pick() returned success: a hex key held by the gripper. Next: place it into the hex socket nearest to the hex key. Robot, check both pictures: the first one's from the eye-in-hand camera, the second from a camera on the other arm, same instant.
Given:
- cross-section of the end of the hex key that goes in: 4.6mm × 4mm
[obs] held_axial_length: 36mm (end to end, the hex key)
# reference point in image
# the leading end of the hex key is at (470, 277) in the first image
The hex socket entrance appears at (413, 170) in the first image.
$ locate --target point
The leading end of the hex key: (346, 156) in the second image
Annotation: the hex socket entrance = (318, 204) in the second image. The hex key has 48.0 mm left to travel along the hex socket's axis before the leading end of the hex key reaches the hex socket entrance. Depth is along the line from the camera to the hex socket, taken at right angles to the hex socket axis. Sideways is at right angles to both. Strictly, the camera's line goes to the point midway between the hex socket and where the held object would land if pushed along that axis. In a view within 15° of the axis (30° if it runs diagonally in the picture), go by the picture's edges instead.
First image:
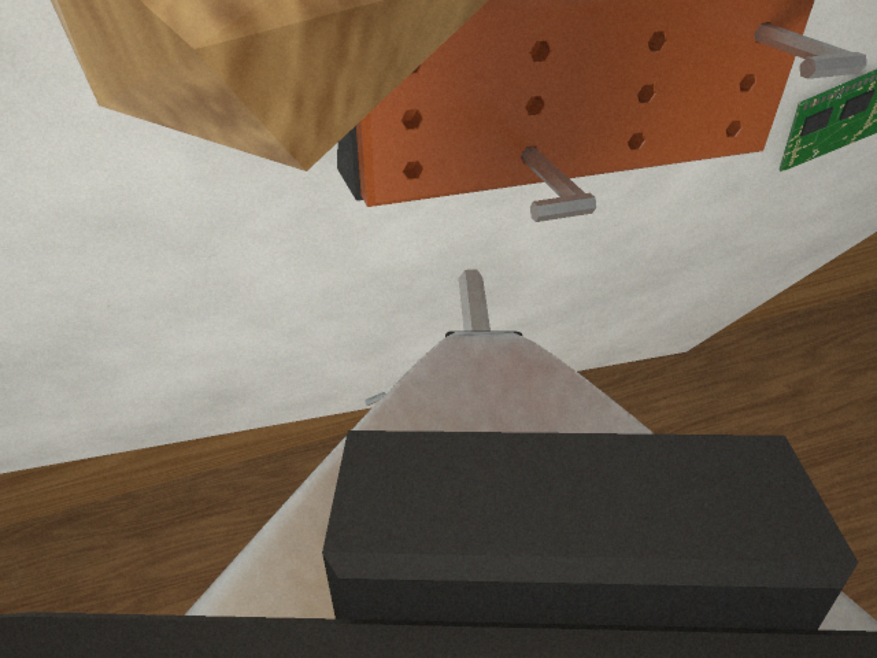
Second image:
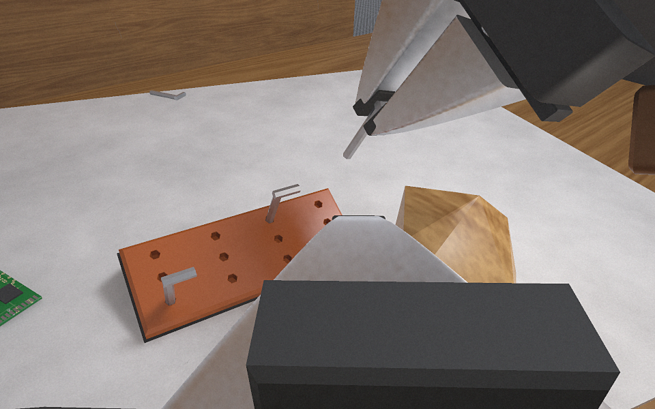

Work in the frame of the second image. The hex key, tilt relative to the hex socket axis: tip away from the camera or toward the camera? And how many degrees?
toward, 15°
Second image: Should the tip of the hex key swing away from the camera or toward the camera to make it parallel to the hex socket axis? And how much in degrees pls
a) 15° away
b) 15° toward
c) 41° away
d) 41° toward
a
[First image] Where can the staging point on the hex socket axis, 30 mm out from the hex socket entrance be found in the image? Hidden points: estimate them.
(452, 228)
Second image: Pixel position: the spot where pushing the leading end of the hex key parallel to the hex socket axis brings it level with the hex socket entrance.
(322, 202)
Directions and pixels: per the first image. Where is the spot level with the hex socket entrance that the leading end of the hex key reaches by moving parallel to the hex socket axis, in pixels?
(402, 172)
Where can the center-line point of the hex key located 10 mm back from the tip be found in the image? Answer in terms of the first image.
(475, 313)
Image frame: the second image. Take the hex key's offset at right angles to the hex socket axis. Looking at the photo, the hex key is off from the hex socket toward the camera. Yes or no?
No
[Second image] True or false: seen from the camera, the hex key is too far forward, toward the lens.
False
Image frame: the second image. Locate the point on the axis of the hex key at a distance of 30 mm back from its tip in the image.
(377, 111)
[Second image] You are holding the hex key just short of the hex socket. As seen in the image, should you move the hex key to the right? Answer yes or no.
No
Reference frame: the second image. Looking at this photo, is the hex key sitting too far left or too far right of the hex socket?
It's sitting too far right.
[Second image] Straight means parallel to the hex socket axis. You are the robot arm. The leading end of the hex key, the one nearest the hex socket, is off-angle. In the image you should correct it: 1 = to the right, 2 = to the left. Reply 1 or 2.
1
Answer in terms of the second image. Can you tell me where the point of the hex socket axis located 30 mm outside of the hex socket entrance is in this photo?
(332, 177)
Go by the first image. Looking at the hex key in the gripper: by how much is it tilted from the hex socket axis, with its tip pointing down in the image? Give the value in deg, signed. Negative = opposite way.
-6
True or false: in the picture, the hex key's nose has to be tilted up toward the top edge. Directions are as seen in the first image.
False
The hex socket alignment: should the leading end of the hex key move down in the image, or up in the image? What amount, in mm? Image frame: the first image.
up, 0.1 mm
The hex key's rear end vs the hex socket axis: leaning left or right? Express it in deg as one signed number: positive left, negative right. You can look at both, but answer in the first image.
15
